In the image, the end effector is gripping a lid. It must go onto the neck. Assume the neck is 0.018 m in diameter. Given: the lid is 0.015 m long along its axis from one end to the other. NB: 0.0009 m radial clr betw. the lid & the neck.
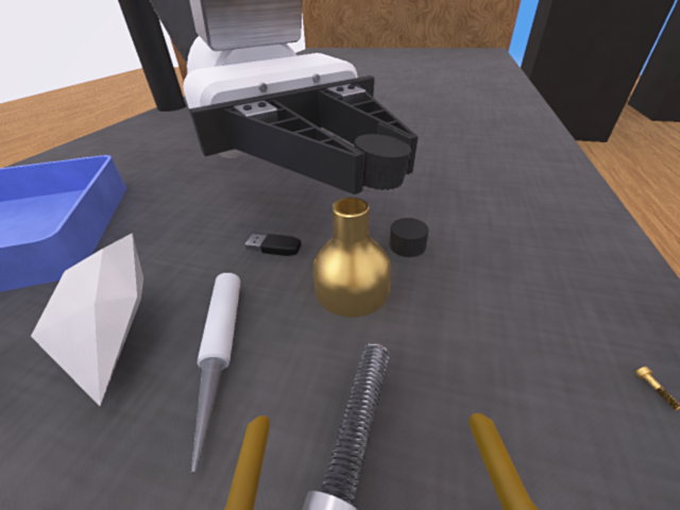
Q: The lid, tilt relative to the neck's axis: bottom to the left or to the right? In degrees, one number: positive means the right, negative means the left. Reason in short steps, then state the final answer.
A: Bottom at (376, 176)
10 mm back along its center line: (380, 156)
If it were straight, that would be at (377, 155)
The difference has a component of 3.5 px to the right
At about 2.27 px/mm, that's 3.5 / 2.27 = 1.5 mm
Its upper end leans asin(1.5 / 10) = 9° that way, so its bottom points to the left
Answer: -9
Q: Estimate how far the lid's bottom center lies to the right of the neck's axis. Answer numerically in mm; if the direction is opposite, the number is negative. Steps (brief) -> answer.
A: Bottom at (376, 176), neck at (350, 206)
Gap along the axis ≈ 14.8 mm
Pushed straight on, it lands at (375, 204)
Its miss has a component of 25.2 px to the right
Scale that way ≈ 2.05 px/mm
Offset = 25.2 / 2.05 = 12.3 mm
Answer: 12.3
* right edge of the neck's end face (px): (368, 206)
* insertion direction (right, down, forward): [0.03, 0.78, 0.62]
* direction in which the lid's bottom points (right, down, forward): [-0.12, 0.77, 0.63]
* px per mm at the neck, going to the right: 2.0
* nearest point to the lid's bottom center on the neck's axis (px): (349, 178)
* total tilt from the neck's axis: 9 deg
